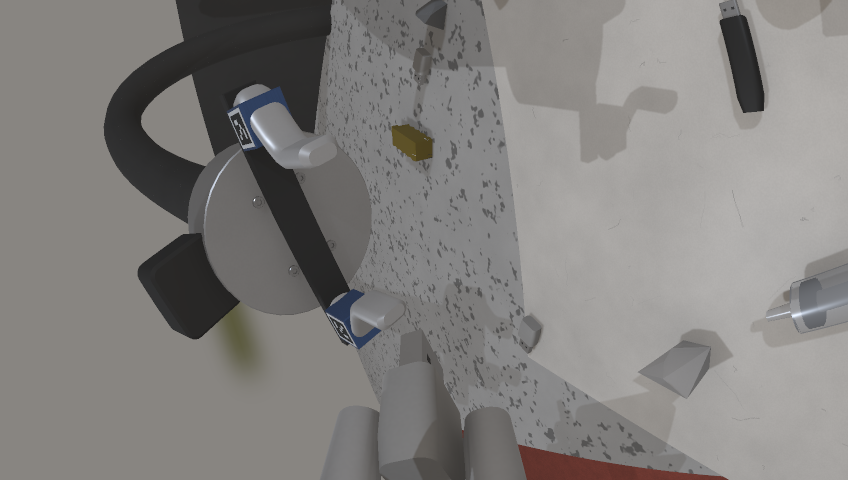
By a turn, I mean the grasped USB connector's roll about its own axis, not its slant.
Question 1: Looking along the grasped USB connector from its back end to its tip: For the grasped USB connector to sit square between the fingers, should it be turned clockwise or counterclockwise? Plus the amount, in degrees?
clockwise, 22°

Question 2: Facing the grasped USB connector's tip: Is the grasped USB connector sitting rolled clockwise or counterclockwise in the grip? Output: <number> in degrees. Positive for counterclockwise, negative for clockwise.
-22

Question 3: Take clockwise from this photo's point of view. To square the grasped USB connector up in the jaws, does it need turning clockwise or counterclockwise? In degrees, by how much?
clockwise, 22°

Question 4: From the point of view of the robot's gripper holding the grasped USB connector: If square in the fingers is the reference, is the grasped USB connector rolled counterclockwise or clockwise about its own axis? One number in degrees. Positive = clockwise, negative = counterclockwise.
-22
